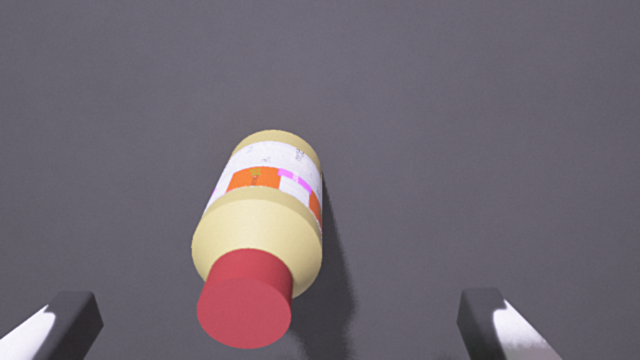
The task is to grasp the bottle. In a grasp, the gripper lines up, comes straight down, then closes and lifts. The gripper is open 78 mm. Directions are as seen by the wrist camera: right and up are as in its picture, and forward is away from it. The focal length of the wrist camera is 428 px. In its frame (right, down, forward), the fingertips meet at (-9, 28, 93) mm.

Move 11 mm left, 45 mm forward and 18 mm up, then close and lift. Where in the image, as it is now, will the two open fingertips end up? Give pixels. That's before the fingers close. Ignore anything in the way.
(139, 210) and (380, 208)

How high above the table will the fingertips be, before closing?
73 mm

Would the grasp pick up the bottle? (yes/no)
no

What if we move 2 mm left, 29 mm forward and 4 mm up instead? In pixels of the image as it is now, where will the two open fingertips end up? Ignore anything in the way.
(144, 263) and (417, 261)

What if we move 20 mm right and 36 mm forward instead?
(227, 272) and (486, 270)

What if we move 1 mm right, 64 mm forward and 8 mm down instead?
(193, 279) and (406, 277)

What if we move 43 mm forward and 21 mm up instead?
(168, 202) and (414, 200)

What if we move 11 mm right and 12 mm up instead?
(150, 252) and (509, 249)

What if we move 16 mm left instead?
(27, 308) and (385, 305)

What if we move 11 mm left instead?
(49, 308) and (407, 305)
